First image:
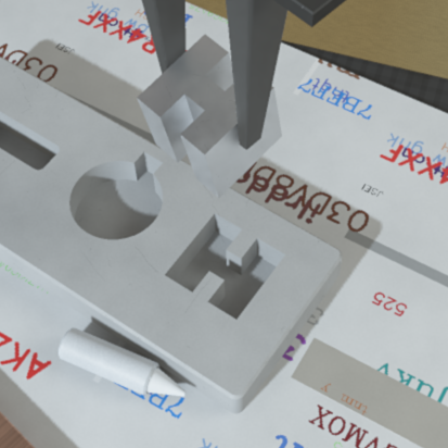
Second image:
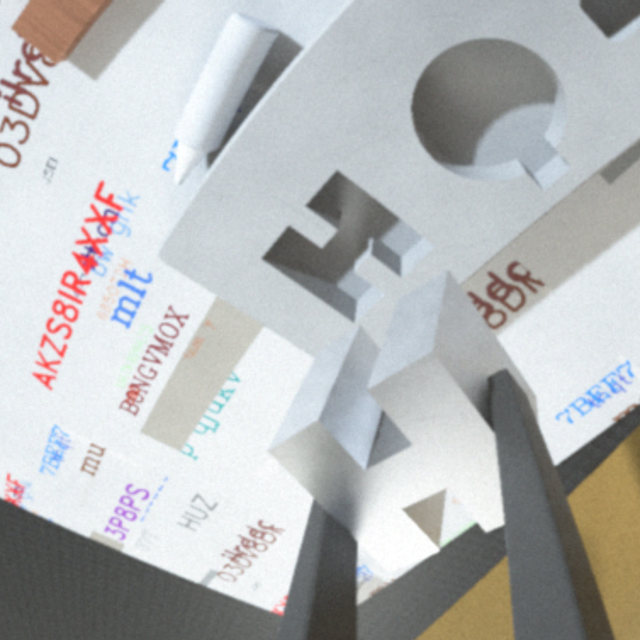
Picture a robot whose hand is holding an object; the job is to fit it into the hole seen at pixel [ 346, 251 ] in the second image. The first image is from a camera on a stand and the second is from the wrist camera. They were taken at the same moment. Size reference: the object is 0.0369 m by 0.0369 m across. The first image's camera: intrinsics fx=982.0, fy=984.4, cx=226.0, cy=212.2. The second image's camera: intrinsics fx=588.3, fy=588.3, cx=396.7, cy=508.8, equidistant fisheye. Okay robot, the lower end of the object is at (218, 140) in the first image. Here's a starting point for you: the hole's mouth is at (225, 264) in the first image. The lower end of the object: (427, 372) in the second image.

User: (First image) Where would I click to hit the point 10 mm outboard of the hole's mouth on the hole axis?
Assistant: (224, 253)
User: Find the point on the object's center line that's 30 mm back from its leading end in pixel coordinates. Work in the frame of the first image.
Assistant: (208, 103)
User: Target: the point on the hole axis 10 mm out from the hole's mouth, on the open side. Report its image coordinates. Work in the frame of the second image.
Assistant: (343, 265)
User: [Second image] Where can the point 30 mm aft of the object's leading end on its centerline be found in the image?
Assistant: (412, 450)
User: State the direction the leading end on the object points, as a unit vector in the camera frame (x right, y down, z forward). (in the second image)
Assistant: [0.14, -0.68, 0.72]
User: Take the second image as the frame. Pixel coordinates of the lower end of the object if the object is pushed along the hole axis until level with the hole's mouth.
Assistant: (420, 254)
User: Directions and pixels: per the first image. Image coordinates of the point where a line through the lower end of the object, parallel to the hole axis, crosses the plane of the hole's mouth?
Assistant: (221, 220)
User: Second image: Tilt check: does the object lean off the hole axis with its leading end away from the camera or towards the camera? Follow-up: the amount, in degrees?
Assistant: Away, 7°
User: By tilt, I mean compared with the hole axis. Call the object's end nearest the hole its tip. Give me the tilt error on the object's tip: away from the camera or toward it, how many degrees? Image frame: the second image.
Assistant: Away from the camera, 7°
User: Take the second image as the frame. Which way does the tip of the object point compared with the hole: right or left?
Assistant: Right
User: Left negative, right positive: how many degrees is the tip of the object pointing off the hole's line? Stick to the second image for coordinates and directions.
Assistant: 8°
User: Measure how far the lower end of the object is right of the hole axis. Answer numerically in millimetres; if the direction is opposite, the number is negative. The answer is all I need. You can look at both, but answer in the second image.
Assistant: 23
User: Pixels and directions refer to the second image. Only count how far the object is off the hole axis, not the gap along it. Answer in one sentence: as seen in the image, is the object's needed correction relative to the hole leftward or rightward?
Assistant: Its needed correction is leftward.
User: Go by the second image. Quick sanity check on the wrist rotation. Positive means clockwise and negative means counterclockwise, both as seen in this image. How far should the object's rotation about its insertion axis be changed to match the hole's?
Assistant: -11°
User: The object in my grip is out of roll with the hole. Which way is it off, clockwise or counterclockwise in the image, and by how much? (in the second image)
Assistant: Clockwise, by 11°.
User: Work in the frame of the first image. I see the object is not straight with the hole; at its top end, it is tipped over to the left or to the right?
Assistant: It is tipped to the left.
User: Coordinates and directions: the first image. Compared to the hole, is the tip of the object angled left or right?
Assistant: Right.
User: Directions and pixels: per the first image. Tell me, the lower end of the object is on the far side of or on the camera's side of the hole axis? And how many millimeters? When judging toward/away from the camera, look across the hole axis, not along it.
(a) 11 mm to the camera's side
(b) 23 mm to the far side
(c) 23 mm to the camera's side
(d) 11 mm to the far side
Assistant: b
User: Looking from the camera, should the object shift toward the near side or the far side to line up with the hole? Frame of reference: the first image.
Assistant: Near side
